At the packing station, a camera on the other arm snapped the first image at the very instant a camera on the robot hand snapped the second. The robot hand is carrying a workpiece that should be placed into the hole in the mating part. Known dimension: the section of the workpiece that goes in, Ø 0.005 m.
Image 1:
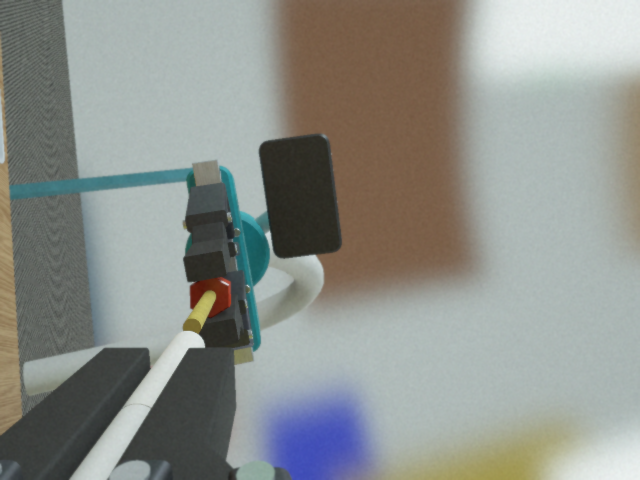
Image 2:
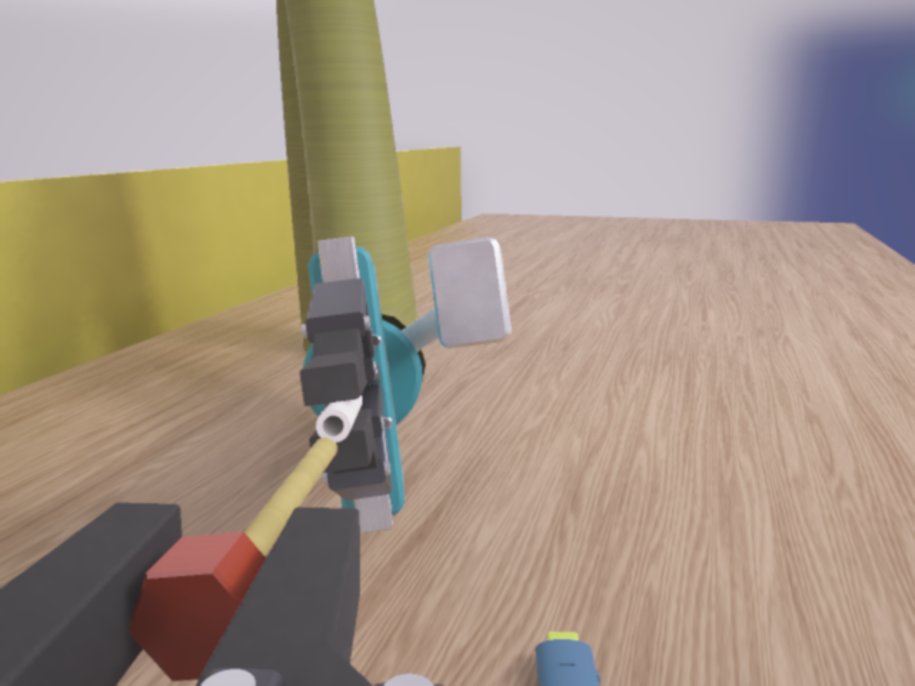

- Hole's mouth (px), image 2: (333, 425)
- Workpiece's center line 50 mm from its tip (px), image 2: (237, 567)
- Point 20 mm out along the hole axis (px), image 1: (207, 316)

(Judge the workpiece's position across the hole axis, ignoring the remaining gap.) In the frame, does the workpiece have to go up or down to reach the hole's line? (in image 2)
It has to go up in the frame.
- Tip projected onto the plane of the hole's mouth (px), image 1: (176, 349)

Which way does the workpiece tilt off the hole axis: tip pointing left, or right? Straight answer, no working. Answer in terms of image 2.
Right

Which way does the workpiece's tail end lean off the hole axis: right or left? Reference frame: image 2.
Left

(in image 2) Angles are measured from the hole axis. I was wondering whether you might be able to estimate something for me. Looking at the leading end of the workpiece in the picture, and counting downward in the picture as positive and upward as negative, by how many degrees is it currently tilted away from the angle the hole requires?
-9.4°

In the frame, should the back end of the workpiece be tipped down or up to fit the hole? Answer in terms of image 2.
up
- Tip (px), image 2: (325, 448)
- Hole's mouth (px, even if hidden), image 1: (188, 346)
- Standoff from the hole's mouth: 13.6 mm

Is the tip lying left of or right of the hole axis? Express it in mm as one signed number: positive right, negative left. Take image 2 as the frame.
-0.4
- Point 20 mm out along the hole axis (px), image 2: (324, 440)
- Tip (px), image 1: (191, 327)
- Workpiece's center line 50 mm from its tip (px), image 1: (208, 298)
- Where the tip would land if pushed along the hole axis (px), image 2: (331, 437)
